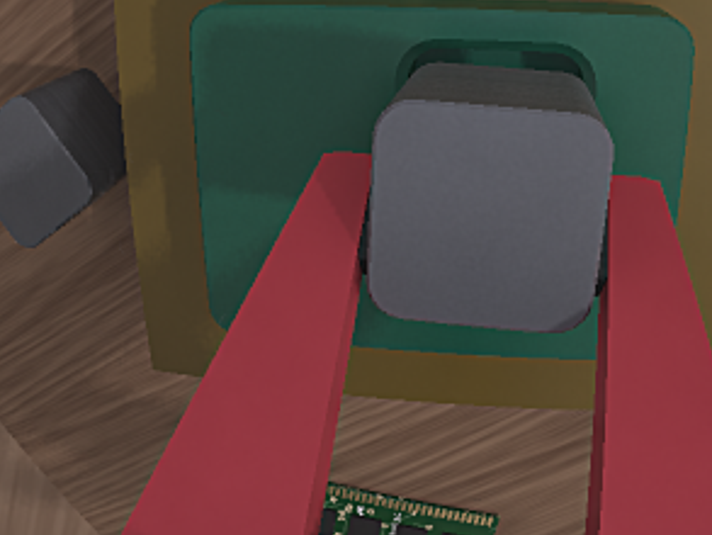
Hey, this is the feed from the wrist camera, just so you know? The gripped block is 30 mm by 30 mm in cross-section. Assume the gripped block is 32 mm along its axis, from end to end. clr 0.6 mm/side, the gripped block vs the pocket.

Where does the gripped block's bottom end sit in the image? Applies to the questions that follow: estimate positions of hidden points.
[493, 157]

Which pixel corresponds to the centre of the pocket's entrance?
[493, 139]

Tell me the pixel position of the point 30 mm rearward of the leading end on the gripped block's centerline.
[486, 219]

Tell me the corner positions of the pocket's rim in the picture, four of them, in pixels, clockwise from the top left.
[406, 49], [587, 55], [574, 224], [405, 216]

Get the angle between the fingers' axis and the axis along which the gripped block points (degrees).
42°

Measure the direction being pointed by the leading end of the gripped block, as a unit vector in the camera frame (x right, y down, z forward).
[0.15, -0.19, 0.97]

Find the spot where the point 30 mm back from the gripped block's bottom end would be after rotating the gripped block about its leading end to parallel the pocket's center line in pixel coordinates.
[488, 230]

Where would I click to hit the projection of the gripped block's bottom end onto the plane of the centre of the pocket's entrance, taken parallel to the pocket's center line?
[495, 139]

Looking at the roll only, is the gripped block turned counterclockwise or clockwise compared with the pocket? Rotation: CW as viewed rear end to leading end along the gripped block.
Clockwise

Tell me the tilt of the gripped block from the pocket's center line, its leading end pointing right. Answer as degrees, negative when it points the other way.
1

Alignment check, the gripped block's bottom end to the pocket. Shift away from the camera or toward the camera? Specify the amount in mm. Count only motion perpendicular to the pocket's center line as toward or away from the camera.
0.0 mm

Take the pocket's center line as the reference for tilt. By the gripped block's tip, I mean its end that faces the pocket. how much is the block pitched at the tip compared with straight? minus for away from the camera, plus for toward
-3°

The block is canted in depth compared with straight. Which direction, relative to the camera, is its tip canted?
Away from the camera
